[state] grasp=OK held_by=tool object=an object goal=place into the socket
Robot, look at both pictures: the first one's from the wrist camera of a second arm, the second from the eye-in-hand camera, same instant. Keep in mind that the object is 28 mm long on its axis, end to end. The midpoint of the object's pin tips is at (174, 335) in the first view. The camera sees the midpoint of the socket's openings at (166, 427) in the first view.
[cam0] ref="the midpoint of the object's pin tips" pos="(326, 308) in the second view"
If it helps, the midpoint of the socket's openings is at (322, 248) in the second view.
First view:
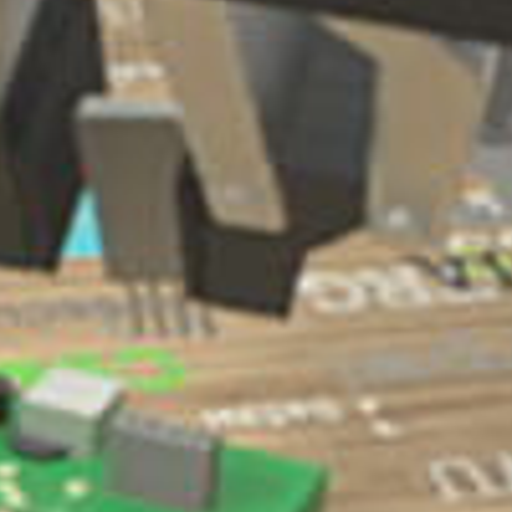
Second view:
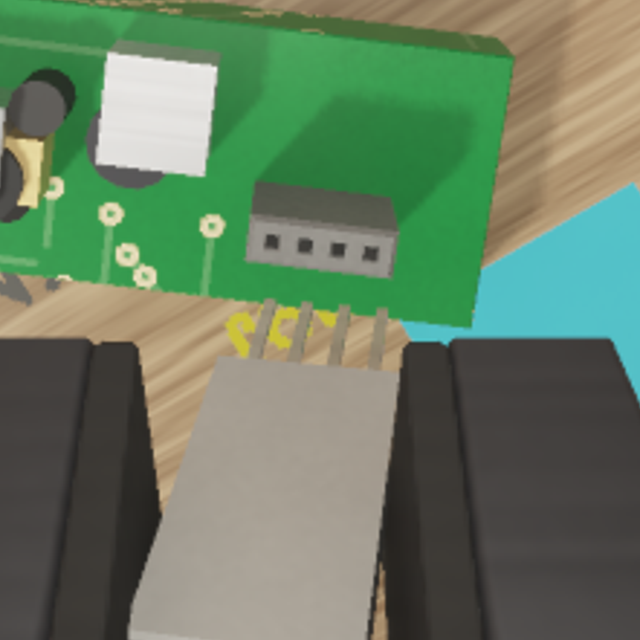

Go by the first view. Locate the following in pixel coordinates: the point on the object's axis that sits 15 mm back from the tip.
(152, 217)

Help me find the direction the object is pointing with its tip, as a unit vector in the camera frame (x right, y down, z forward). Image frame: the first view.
[0.11, 0.77, 0.63]

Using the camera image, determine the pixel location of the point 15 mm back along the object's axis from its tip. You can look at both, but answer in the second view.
(289, 469)

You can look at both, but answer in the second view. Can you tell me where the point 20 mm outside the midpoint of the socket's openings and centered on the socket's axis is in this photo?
(329, 368)

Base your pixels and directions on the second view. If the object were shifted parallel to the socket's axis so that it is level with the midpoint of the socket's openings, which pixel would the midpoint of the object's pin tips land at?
(322, 248)

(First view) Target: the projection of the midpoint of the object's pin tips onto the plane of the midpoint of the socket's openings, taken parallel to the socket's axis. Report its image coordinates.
(167, 427)

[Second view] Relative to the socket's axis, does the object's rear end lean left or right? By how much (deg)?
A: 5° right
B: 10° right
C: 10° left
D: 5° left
C

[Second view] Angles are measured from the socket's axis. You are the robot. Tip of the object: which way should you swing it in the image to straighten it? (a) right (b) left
b

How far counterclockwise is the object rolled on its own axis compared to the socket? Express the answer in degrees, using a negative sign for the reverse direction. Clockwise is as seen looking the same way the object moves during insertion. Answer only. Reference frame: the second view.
7

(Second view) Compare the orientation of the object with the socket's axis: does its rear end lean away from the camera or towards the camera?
away

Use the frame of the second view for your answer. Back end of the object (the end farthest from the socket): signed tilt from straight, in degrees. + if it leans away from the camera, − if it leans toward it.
12°
